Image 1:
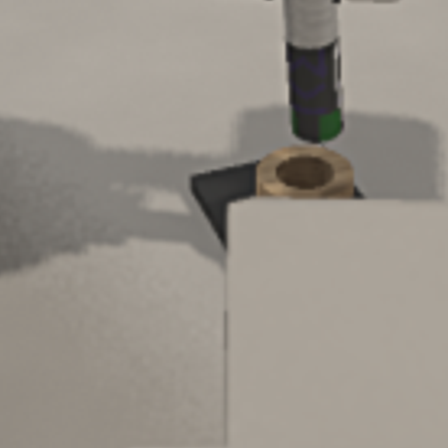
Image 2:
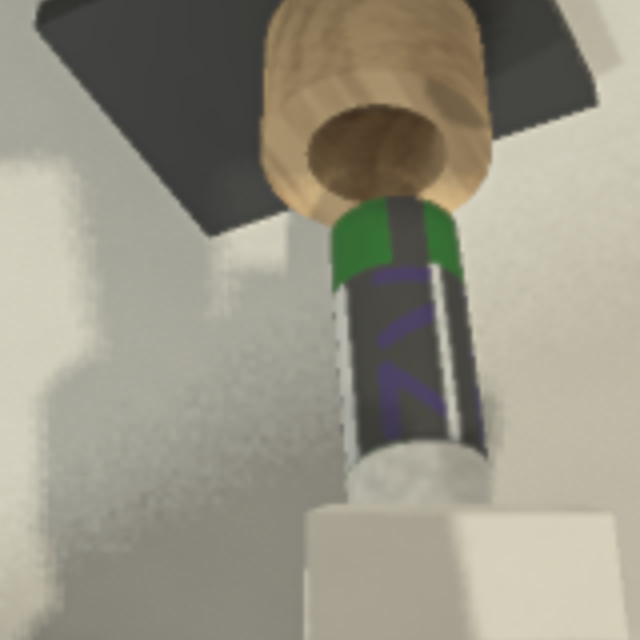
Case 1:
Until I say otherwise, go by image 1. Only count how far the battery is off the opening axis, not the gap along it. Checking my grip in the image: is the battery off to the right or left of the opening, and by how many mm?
Right, 2 mm
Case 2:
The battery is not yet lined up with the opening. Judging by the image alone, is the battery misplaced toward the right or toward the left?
Toward the right
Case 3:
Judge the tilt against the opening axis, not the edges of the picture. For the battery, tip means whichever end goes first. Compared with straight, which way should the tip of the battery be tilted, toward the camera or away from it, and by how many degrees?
Toward the camera, 3°
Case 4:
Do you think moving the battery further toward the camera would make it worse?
Yes
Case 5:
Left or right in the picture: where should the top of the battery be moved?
Right
